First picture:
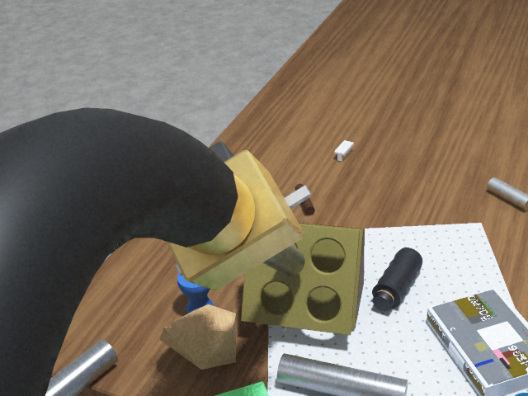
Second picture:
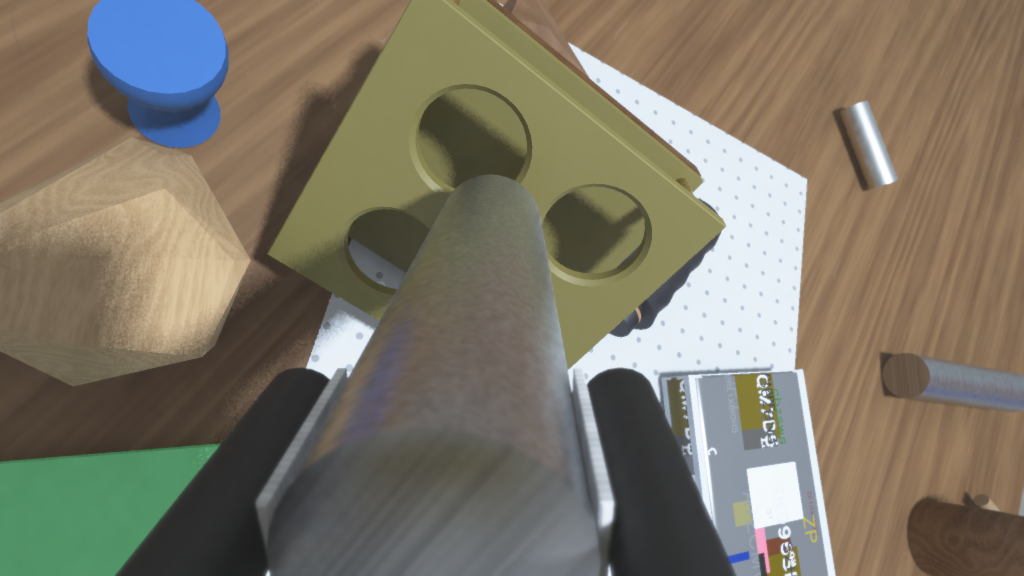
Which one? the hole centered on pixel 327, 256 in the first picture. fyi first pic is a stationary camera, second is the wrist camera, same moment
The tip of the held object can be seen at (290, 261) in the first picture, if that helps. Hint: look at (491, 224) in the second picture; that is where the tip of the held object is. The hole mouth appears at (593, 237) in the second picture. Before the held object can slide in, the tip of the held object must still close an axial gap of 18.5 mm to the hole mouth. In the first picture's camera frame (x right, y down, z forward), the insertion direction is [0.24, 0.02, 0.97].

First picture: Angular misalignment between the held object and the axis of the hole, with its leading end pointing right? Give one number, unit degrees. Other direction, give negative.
3
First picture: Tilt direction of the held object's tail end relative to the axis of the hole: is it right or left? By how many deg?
3 degrees left
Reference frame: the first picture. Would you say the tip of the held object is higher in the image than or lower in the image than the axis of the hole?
Lower
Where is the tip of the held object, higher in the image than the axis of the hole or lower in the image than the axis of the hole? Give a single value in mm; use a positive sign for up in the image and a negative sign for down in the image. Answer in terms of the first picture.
-4
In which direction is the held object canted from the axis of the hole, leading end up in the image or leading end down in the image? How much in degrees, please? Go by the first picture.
13 degrees down
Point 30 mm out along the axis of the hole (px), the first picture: (322, 258)
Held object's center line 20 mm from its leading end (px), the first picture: (285, 258)
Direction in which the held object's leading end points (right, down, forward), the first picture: [0.28, 0.24, 0.93]
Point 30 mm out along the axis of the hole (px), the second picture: (597, 291)
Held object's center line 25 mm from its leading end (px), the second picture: (486, 251)
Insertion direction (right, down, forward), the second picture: [0.08, -0.54, 0.84]
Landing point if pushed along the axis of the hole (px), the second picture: (498, 196)
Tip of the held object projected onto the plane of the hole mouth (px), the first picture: (294, 260)
